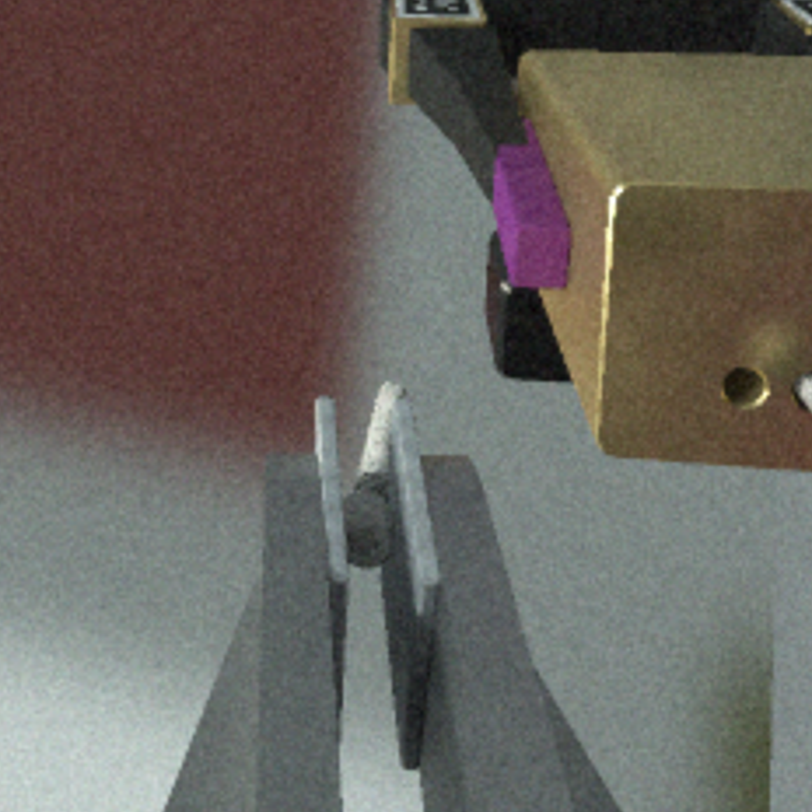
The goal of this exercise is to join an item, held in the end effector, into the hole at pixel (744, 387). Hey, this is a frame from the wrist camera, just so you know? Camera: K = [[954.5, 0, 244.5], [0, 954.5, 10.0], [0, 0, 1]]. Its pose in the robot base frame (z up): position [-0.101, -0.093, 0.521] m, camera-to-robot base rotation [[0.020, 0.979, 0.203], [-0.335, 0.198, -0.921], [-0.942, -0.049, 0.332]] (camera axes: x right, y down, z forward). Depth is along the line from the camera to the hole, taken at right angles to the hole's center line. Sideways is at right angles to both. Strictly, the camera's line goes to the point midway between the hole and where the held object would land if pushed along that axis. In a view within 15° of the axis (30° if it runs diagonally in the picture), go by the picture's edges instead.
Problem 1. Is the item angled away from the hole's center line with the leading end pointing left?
No
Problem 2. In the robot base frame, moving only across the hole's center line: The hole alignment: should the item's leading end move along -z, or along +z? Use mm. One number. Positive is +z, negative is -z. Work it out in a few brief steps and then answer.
Move right ≈ 32.7 mm, along [-0.35, -0.21, -0.91]
Move to the far side ≈ 15.3 mm, along [0.94, -0.05, -0.35]
z: 32.7 × -0.91 + 15.3 × -0.35 = -35.1 mm
Answer: -35.1
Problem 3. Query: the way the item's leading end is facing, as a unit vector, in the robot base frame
[0.11, -0.99, 0.08]
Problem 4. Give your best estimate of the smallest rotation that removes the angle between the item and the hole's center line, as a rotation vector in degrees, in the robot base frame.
[-7, -1, -4]
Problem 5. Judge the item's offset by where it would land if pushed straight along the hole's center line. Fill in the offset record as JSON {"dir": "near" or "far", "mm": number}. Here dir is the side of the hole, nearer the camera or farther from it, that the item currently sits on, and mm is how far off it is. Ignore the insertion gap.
{"dir": "near", "mm": 15.3}
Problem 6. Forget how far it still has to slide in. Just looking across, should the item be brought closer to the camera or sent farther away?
farther away
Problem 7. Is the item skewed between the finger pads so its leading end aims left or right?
Right
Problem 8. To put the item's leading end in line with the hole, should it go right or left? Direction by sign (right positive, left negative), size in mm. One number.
32.7
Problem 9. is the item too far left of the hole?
yes
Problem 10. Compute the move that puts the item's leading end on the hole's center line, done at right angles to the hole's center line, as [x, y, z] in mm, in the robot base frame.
[2.8, -7.6, -35.2]
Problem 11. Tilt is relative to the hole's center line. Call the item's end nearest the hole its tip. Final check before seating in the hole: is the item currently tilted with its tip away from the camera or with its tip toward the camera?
It is tilted with its tip 7° away from the camera.
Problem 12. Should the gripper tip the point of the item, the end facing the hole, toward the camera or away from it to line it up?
Toward the camera
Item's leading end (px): x=393, y=395
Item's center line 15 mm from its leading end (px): x=374, y=484
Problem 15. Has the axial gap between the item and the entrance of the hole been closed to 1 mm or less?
No
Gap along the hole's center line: 9.6 mm
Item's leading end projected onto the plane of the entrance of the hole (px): x=391, y=344
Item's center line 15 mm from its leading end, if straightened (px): x=398, y=499
